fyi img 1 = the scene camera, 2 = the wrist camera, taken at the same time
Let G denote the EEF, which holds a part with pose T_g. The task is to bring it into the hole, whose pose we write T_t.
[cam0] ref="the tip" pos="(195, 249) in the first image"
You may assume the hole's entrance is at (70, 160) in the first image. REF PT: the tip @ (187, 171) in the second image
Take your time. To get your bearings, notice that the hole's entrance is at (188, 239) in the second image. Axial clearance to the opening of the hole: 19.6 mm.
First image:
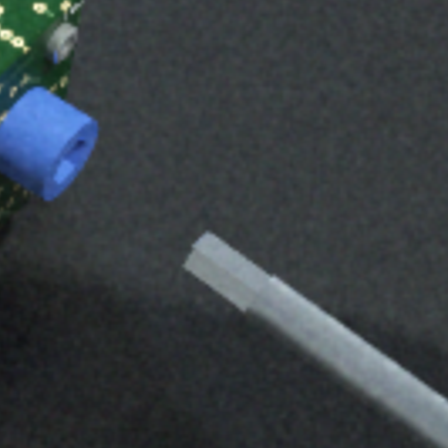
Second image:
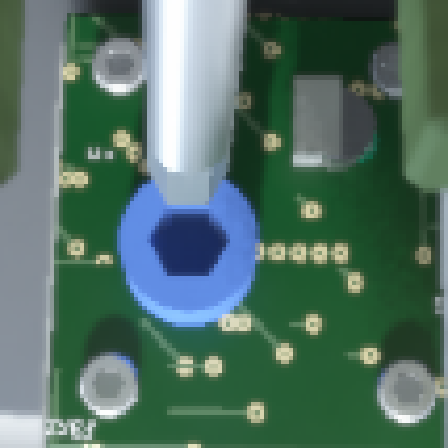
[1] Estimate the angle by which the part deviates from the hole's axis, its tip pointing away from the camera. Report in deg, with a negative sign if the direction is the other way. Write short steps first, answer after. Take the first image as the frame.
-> If it were straight, the part would be seen about 77° from end-on
It's seen about 80° from end-on
Its rear end leans 80 - 77 = 3° away from the camera, so its tip points towards the camera
Final answer: -3
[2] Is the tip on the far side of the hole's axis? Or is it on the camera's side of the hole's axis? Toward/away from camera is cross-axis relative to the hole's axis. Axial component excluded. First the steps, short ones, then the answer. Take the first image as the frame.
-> Tip at (195, 249), hole at (70, 160)
Gap along the axis ≈ 19.6 mm
Pushed straight in, it lands at (68, 169)
Its miss has a component of 3.1 px away from the camera
Scale that way ≈ 2.19 px/mm
Offset = 3.1 / 2.19 = 1.4 mm
Final answer: Far side
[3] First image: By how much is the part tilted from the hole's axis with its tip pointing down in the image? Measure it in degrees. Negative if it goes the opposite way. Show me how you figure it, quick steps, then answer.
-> Tip at (195, 249)
30 mm back along its center line: (393, 393)
If it were straight, that would be at (401, 379)
The difference has a component of 15.6 px down in the image
At about 8.16 px/mm, that's 15.6 / 8.16 = 1.9 mm
Its rear end leans asin(1.9 / 30) = 4° that way, so its tip points up in the image
Final answer: -4
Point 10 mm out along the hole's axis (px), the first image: (134, 201)
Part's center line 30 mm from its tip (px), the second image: (194, 33)
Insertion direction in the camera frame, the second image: [0.02, 0.41, 0.91]
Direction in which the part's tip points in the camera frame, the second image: [-0.01, 0.48, 0.88]
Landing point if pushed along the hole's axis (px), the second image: (190, 219)
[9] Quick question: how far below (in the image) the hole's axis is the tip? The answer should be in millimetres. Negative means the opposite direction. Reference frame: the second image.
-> -1.8
